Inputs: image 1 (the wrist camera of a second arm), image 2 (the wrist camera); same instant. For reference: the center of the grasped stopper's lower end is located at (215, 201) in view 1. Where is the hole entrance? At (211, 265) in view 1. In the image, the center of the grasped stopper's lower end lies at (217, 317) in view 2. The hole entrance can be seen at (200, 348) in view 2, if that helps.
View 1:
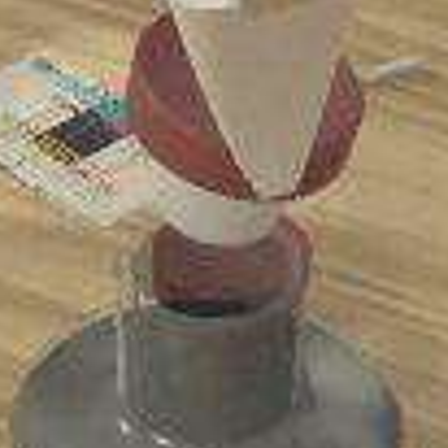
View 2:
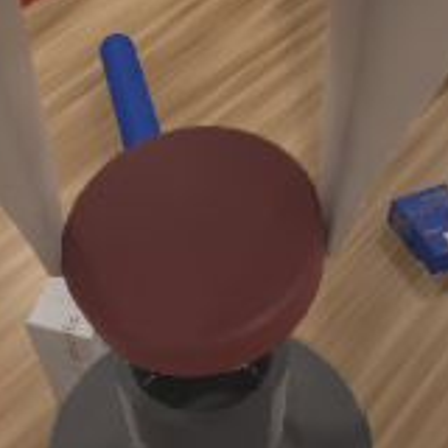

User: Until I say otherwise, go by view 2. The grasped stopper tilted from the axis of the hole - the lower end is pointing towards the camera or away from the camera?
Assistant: away

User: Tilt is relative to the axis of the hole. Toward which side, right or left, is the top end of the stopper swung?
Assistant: left

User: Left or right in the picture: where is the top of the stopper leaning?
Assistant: Left

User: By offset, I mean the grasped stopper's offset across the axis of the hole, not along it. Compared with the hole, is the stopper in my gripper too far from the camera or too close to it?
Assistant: It's too close to the camera.

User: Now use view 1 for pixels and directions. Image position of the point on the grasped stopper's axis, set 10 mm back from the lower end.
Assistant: (226, 163)

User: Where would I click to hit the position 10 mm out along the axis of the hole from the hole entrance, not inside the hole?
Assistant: (212, 226)

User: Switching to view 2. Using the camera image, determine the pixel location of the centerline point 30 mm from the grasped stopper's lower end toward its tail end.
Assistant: (188, 232)

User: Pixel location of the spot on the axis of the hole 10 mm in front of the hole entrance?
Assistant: (198, 320)

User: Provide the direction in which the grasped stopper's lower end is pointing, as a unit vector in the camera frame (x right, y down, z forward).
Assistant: [0.19, 0.40, 0.90]

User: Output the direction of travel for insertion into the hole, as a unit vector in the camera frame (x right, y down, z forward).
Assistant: [0.05, 0.56, 0.83]

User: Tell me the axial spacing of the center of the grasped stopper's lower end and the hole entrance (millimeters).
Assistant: 12.9 mm

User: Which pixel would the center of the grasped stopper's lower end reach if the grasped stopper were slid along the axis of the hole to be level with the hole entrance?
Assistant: (219, 353)

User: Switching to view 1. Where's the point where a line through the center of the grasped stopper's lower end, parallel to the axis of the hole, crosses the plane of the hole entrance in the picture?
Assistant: (213, 252)

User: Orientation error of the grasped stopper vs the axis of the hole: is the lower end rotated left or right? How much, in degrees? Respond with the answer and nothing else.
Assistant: left, 11°

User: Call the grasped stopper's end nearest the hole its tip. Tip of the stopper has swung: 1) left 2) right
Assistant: 1
